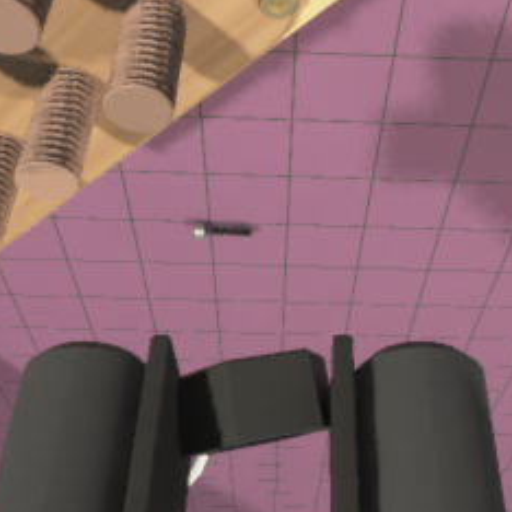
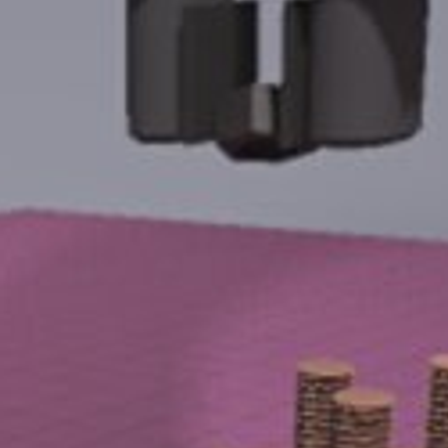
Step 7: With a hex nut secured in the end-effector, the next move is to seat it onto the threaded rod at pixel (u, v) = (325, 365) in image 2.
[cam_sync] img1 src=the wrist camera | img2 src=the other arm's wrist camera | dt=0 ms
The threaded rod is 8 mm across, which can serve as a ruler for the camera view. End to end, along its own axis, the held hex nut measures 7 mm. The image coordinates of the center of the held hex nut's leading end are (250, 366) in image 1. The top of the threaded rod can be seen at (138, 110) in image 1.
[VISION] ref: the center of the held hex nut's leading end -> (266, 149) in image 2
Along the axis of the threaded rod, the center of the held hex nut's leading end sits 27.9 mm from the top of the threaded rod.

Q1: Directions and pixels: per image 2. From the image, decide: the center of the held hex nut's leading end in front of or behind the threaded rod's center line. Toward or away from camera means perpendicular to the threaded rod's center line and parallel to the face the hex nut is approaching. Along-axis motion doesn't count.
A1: Behind
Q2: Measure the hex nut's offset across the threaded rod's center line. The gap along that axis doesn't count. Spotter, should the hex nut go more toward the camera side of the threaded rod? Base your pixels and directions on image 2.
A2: Yes
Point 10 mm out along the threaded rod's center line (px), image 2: (330, 292)
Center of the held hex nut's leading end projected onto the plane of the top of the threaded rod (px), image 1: (262, 140)
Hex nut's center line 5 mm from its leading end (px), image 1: (259, 421)
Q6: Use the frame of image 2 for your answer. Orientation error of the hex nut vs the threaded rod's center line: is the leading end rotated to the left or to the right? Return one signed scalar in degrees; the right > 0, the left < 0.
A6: 1.2
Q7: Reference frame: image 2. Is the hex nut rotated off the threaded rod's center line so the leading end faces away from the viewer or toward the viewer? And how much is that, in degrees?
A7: Toward, 21.8°
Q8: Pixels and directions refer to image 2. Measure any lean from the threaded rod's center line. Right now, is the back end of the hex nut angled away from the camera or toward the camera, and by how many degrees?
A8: Away from the camera, 21.8 degrees
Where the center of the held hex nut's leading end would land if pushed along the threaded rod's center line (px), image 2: (257, 347)
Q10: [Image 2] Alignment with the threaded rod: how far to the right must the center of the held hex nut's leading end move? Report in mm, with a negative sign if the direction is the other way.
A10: 9.5
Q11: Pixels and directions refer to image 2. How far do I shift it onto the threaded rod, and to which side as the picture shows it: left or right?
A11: 9.5 mm to the right
